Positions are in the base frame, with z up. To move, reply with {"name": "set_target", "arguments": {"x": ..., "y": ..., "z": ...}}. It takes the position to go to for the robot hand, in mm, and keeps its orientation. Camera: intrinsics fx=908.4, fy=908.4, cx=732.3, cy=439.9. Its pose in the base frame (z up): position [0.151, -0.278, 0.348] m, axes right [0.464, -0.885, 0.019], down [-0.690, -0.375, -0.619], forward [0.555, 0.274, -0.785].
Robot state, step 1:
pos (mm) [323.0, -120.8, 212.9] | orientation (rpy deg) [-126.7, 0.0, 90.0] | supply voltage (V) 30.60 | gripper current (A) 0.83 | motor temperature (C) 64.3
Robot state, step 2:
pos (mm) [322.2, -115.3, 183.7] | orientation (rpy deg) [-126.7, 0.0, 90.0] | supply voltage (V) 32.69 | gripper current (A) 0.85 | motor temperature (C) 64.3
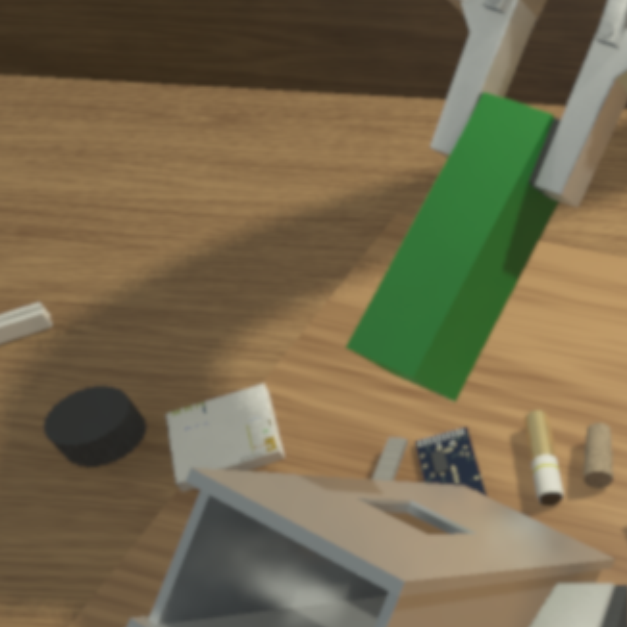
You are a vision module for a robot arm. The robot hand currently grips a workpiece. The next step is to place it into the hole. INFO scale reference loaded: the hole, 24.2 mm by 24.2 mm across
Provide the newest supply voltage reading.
32.69 V
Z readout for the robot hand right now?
183.7
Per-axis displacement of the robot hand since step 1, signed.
[-0.8, 5.5, -29.2]
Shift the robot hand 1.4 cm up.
{"name": "set_target", "arguments": {"x": 322.2, "y": -115.3, "z": 197.7}}
